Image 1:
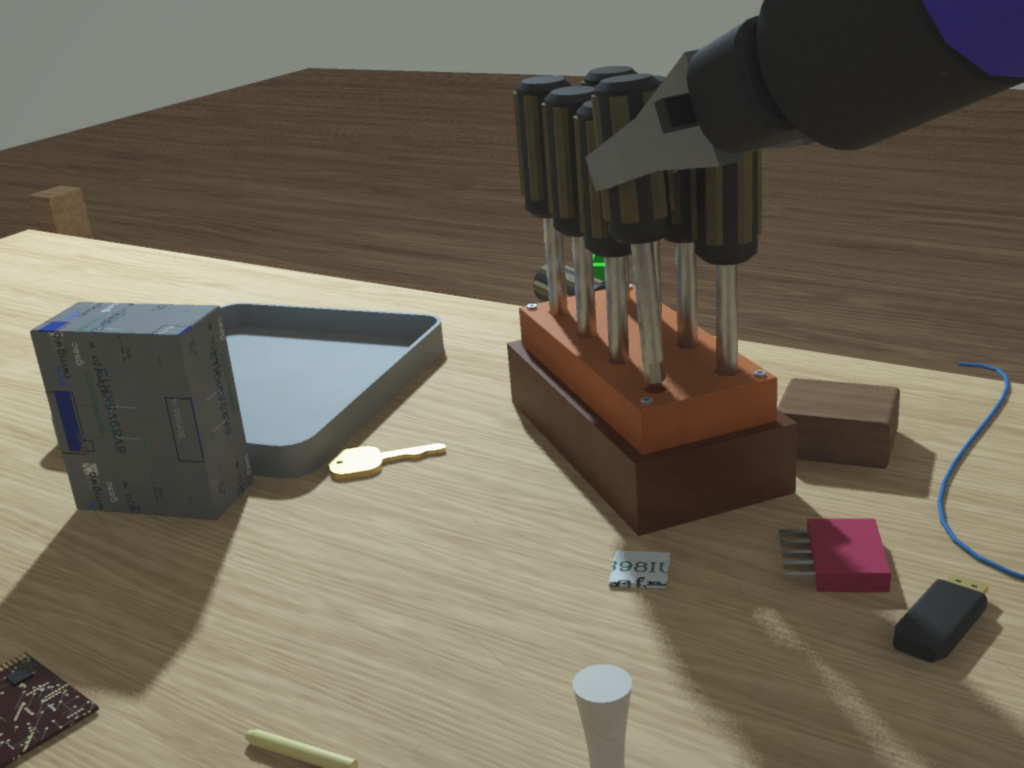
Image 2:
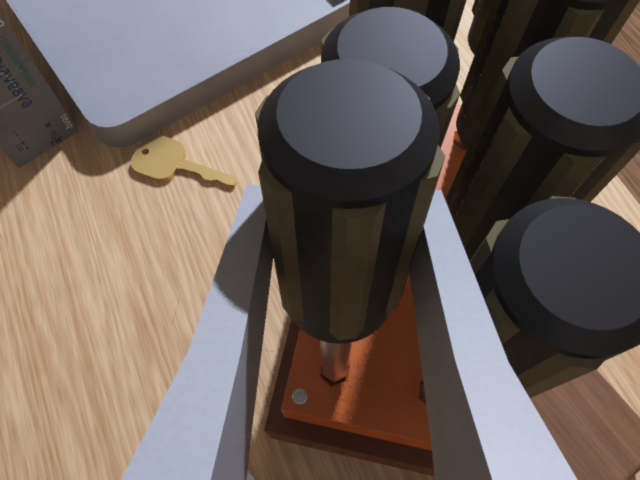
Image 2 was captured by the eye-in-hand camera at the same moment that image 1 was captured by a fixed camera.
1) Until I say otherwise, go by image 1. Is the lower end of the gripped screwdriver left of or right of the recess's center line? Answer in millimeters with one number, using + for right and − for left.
0
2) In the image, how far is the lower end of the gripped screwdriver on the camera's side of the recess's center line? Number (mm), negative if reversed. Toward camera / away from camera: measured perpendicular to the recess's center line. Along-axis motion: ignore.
0
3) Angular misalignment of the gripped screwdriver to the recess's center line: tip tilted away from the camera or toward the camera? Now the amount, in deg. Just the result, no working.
3° toward
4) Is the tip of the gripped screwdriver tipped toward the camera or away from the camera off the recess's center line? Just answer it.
Toward
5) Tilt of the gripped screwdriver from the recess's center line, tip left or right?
Right
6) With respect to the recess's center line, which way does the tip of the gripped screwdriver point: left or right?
Right
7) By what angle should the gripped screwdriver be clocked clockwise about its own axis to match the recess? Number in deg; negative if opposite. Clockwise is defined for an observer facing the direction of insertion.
11
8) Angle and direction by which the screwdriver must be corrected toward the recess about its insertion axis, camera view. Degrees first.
11° clockwise
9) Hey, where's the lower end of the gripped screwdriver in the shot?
[655, 381]
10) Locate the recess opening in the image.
[655, 388]
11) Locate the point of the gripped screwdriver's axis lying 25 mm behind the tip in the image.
[649, 326]
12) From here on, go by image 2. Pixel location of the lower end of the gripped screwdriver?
[334, 369]
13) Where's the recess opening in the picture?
[334, 371]
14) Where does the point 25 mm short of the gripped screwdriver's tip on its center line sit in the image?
[335, 346]
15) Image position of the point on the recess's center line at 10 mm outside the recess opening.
[335, 365]
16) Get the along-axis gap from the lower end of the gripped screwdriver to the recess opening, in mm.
3
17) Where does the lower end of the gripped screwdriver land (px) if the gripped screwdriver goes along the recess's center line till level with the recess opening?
[334, 371]
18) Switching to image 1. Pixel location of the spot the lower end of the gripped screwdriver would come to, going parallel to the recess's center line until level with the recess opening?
[655, 388]
